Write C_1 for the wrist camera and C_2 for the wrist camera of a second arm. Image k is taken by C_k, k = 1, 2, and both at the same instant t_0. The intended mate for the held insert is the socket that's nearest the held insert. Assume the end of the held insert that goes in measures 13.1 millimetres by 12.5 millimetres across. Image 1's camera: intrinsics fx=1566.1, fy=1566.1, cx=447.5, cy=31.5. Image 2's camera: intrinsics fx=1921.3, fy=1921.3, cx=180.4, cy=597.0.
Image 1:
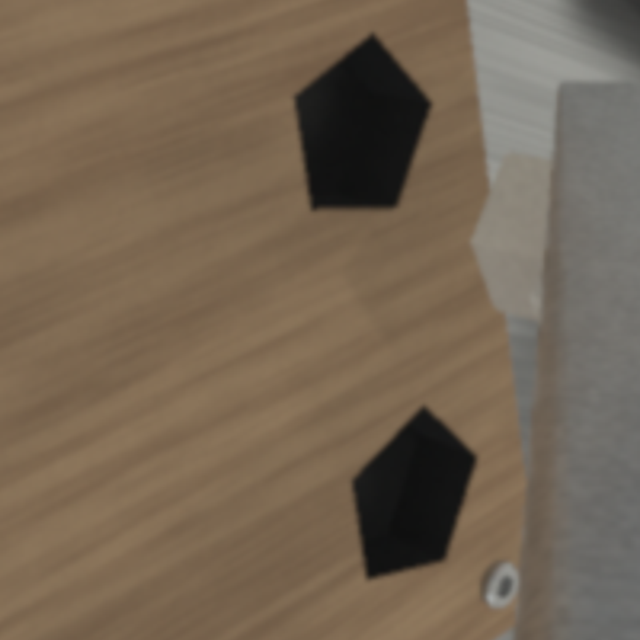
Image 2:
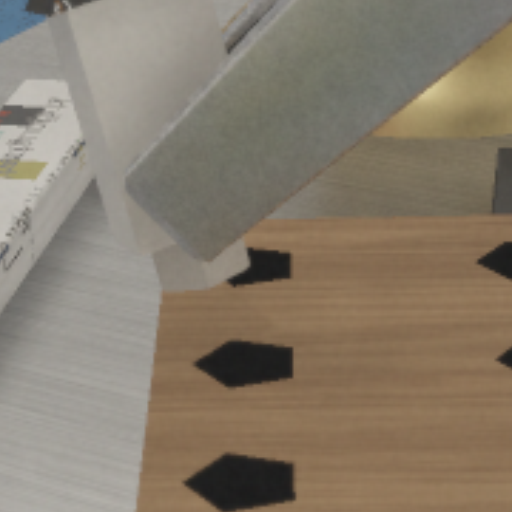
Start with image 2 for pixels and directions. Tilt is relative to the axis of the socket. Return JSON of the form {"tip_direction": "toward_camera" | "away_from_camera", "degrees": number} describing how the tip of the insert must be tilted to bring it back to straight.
{"tip_direction": "away_from_camera", "degrees": 7}

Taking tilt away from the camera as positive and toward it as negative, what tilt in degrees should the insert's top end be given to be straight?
-7°

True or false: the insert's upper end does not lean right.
true

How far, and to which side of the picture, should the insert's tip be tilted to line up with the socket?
14° to the left

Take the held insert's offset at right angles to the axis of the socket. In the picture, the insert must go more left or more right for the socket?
More right

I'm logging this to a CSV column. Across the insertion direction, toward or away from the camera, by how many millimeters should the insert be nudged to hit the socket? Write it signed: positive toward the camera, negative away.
8.9

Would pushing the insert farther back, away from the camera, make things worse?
Yes

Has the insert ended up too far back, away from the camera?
Yes
